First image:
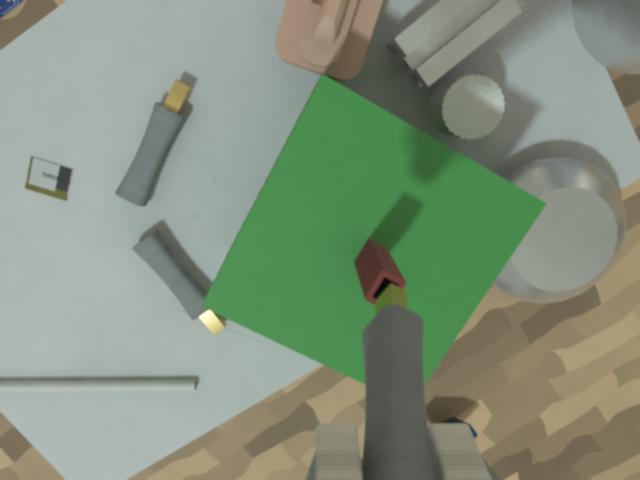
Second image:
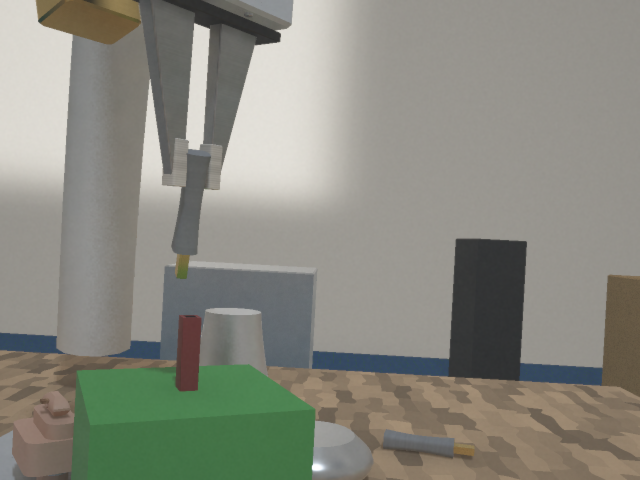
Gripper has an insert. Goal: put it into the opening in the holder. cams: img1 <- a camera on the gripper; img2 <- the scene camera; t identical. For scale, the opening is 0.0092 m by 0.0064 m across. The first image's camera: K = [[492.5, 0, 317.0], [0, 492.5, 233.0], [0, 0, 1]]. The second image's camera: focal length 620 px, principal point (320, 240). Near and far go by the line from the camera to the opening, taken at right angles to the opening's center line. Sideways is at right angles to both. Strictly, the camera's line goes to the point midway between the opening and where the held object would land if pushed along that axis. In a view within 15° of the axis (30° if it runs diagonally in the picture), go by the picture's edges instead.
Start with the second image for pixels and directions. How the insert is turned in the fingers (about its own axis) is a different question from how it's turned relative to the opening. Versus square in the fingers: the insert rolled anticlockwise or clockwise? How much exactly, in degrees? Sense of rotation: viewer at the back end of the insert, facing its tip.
31° clockwise
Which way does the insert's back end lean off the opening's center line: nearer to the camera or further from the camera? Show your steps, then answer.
If it were straight, the insert would be seen about 86° from end-on
It's seen about 69° from end-on
Its back end leans 86 - 69 = 17° nearer to the camera, so its tip points further from the camera
Answer: Nearer
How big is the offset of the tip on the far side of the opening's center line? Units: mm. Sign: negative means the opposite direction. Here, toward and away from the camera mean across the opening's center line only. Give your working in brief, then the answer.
The second image: tip at (180, 276), opening at (190, 316)
The first image: tip at (390, 295), opening at (385, 290)
Let g be the gap along the axis, d the offset away from the second image's camera, and s the offset to the right in the second image
s ≈ -6.8 mm
In the second image it looks 23.4 mm out along the axis: 0.99 g + 0.13 d = 23.4
In the first image it looks 1.0 mm across the axis (right is positive): 0.9 d + 0.43 s = 1.0
Solving: g = 23.1 mm, d = 4.4 mm
Answer: 4.4
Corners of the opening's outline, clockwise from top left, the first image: (384, 276), (399, 284), (386, 304), (371, 297)
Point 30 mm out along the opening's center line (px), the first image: (400, 326)
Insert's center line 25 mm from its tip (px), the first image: (392, 350)
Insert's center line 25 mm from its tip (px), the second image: (186, 236)
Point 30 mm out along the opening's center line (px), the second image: (192, 265)
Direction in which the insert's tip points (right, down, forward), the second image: [-0.19, 0.95, 0.27]
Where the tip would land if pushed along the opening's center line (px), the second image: (178, 315)
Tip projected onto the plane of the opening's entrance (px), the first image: (380, 271)
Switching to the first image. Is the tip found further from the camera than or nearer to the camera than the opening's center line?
Nearer
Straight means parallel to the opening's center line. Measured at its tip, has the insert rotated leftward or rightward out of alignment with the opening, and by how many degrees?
Rightward, 13°
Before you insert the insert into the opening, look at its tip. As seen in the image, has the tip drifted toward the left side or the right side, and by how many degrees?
The right side, 13 degrees
